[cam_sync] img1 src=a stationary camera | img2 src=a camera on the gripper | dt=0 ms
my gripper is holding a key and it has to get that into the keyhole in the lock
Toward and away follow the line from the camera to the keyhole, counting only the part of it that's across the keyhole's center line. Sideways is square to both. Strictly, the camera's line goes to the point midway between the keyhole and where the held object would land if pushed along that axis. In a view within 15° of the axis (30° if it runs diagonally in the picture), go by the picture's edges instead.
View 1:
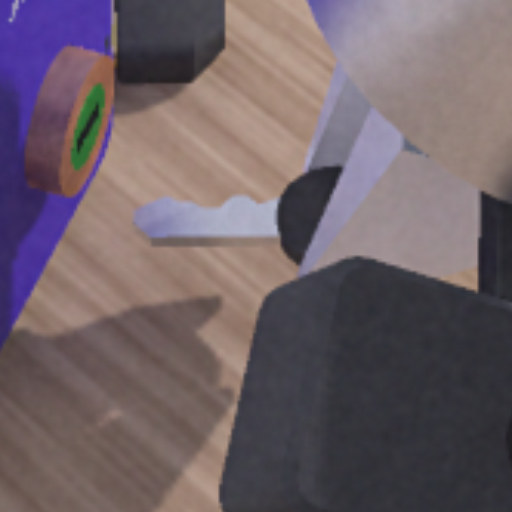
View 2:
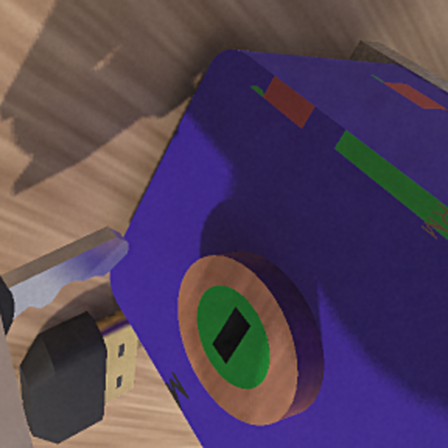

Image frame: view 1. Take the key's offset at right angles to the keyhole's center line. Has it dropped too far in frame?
Yes

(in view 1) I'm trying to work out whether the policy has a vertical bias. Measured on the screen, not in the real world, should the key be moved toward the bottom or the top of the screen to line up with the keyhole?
Top

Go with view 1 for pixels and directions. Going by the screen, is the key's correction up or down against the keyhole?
The correction is up on the screen.

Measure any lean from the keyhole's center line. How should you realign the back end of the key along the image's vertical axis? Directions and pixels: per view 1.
Tilt it down

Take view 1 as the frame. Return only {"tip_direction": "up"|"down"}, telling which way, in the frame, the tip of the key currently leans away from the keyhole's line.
{"tip_direction": "down"}

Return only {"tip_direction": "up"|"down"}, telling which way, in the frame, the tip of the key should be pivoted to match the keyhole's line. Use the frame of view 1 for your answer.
{"tip_direction": "up"}

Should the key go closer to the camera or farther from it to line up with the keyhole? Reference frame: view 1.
Closer

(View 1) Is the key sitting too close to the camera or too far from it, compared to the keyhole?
Too far

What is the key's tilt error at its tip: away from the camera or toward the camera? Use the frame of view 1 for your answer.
The tip is off by 7° toward the camera.
